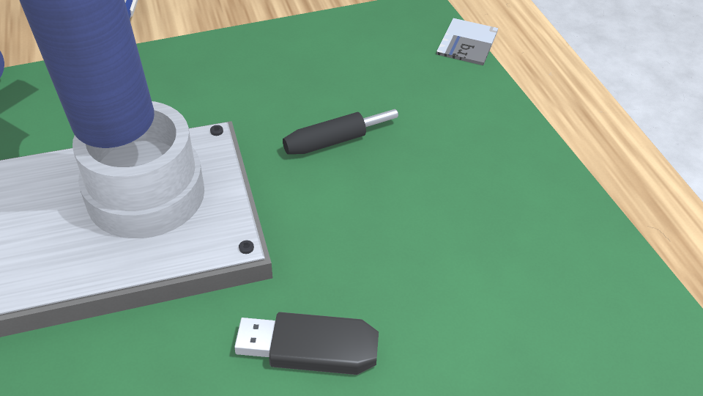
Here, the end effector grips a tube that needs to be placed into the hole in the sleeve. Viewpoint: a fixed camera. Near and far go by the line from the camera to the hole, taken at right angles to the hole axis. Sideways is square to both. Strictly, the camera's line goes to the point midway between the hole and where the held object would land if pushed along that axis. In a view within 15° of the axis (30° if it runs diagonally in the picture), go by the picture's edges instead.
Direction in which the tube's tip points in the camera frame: [-0.02, 0.61, 0.79]
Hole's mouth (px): [131, 136]

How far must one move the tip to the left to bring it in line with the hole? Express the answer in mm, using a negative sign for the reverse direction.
-4

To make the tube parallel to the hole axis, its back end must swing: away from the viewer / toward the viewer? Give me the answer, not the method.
Away

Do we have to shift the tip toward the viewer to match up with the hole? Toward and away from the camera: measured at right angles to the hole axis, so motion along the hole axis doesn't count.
Yes

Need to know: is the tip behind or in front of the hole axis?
Behind
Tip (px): [112, 117]
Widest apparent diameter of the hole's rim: 91 px
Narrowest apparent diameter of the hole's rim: 57 px
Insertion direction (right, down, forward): [-0.02, 0.69, 0.73]
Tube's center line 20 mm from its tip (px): [98, 75]
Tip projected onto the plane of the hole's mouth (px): [115, 128]
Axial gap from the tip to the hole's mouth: 5 mm

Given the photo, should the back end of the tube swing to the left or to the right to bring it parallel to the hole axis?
Right
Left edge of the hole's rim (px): [86, 146]
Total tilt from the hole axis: 6°
